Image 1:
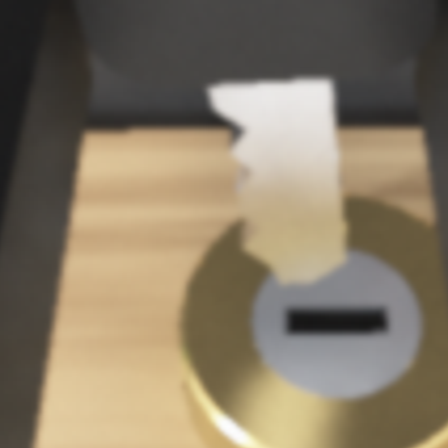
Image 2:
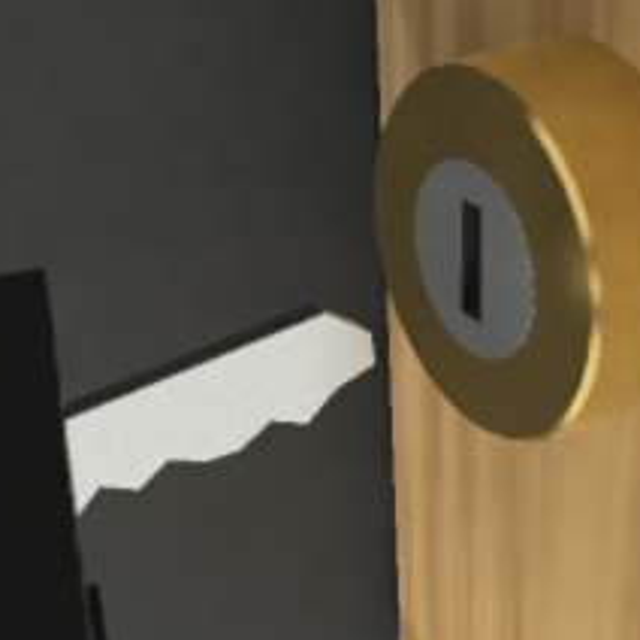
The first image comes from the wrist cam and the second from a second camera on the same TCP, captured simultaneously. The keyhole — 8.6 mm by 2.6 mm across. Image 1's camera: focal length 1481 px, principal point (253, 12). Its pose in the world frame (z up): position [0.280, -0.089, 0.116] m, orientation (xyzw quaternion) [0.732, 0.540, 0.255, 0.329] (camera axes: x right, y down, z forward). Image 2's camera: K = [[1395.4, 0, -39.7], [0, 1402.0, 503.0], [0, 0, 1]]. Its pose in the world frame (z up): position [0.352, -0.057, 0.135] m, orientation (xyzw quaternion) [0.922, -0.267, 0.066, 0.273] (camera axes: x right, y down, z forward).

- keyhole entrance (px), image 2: (470, 261)
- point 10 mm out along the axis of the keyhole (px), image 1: (342, 258)
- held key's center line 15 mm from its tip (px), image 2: (167, 425)
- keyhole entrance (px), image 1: (336, 321)
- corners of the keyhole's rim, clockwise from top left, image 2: (459, 196), (481, 207), (481, 324), (460, 311)
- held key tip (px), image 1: (296, 272)
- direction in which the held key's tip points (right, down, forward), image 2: [0.92, -0.38, 0.08]
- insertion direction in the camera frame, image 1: [0.00, 0.65, 0.76]
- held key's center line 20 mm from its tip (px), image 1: (275, 123)

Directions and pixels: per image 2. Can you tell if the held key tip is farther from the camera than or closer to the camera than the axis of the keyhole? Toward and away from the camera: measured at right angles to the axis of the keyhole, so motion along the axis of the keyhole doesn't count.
farther

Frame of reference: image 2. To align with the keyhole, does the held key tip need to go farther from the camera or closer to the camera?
closer
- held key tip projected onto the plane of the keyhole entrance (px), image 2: (472, 308)
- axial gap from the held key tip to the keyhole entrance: 8.2 mm

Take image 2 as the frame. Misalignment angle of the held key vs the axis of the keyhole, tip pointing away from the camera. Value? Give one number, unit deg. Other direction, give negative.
-3

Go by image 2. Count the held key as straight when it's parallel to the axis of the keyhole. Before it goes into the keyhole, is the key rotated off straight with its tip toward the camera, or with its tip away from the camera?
It's rotated with its tip toward the camera.
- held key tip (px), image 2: (365, 342)
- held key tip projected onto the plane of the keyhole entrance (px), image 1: (294, 323)
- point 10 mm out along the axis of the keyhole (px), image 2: (338, 302)

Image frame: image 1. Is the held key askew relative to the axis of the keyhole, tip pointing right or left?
right
